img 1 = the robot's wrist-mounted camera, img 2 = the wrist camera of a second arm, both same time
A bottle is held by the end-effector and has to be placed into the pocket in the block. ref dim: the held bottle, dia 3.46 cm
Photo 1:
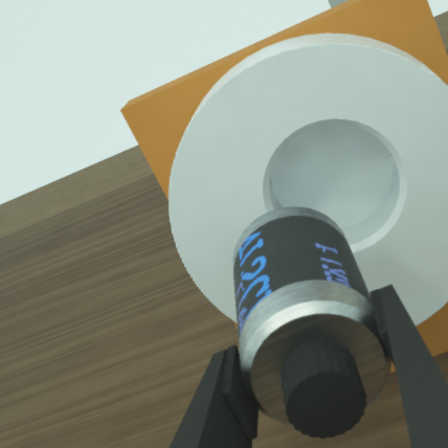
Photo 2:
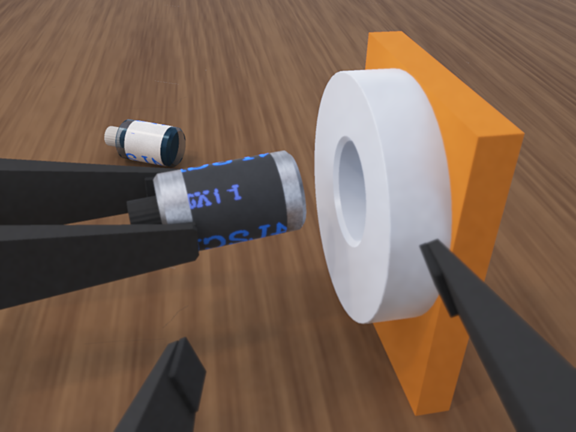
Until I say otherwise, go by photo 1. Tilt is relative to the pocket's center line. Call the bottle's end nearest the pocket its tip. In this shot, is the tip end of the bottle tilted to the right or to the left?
It's tilted to the left.
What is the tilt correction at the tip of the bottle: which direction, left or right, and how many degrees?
Right, 6°
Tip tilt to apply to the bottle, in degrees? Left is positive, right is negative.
-6°
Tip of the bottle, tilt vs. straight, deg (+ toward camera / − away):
3°
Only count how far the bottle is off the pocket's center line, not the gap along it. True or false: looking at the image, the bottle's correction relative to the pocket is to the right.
True
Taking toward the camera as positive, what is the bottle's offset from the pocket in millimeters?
-14.0 mm
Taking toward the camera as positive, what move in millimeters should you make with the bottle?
14.0 mm
